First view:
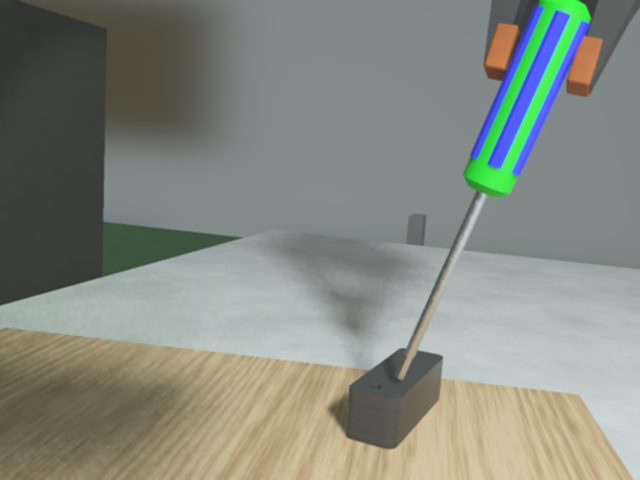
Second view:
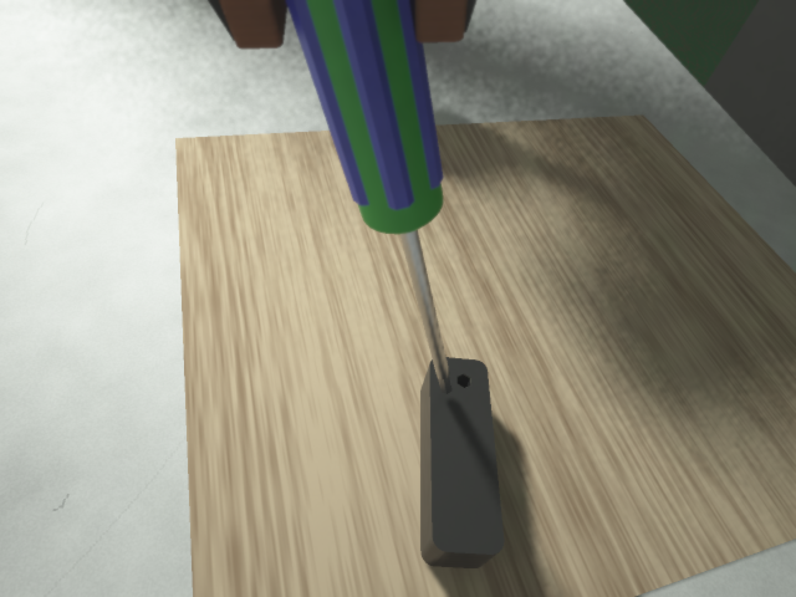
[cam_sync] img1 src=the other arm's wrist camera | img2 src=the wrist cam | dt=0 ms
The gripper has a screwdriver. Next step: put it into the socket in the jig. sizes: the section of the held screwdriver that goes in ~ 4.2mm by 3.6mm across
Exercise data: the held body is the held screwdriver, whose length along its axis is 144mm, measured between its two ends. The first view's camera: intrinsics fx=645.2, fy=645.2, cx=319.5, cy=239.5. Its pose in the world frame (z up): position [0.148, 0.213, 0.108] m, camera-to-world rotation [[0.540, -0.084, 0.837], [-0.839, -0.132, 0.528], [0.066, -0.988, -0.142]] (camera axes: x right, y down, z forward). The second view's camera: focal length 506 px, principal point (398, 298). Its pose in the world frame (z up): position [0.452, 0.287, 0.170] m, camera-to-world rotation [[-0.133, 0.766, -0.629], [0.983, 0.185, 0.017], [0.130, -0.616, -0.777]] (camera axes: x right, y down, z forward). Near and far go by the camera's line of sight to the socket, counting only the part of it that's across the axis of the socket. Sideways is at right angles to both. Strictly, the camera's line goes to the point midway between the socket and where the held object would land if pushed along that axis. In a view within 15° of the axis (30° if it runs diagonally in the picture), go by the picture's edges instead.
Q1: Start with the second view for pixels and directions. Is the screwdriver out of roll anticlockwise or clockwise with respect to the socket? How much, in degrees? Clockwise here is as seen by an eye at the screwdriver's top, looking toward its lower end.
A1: Hard to tell from this view: probably between 12.0° clockwise and 17.0° anticlockwise. A closer look or another angle would help.
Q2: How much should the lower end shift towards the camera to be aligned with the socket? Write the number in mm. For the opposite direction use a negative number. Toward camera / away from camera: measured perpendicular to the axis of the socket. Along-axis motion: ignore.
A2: -8
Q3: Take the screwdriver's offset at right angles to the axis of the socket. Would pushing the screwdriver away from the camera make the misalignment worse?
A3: No
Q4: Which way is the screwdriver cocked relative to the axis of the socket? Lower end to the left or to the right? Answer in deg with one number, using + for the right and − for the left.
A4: 16.9
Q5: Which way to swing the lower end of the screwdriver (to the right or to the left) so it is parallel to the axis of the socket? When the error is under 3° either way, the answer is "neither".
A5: Left
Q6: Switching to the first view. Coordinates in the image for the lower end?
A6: (399, 377)
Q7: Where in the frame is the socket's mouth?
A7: (375, 386)
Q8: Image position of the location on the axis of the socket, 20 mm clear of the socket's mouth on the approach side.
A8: (380, 335)
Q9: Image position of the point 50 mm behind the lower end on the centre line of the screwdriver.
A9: (451, 261)
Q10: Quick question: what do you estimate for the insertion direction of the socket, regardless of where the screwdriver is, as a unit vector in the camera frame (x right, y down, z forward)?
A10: [-0.07, 0.99, 0.14]
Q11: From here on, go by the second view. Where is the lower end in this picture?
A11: (446, 388)
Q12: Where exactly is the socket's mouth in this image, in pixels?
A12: (464, 381)
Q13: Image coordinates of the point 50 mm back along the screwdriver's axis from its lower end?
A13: (423, 295)
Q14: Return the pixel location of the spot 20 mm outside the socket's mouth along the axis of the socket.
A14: (479, 349)
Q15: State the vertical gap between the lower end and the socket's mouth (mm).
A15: 3 mm
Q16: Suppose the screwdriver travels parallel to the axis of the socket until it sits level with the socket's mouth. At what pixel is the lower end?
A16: (444, 393)
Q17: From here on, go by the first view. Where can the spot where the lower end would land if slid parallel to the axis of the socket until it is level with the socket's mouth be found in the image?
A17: (398, 385)
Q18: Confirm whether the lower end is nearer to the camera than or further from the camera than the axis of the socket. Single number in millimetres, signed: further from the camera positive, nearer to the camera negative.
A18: 3
